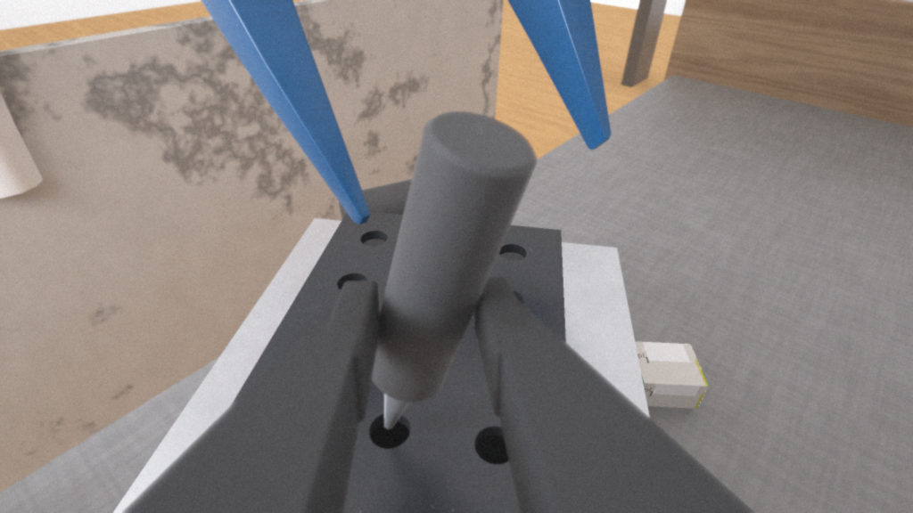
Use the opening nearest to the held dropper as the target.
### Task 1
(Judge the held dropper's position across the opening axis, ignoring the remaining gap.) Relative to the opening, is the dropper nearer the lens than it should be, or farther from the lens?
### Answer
Nearer
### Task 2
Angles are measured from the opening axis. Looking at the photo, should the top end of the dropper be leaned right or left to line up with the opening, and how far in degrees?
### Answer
Left, 13°
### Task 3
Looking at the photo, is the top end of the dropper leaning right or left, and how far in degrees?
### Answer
Right, 13°
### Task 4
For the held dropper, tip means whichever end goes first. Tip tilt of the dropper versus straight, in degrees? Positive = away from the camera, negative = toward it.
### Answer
+7°
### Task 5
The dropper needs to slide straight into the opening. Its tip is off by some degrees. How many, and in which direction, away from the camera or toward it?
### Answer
7 degrees, away from the camera.
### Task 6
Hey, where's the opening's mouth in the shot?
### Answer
[389, 429]
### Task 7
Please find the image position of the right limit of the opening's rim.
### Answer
[410, 426]
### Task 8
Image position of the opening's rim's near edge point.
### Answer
[391, 448]
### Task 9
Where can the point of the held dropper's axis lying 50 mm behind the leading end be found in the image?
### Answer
[426, 309]
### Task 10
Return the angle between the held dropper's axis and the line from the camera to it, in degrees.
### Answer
30°
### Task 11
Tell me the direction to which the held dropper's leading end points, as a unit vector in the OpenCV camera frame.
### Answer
[-0.25, 0.73, 0.64]
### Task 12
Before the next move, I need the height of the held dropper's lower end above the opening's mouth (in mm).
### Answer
4.9 mm
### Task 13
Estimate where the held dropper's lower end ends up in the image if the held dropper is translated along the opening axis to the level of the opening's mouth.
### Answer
[389, 435]
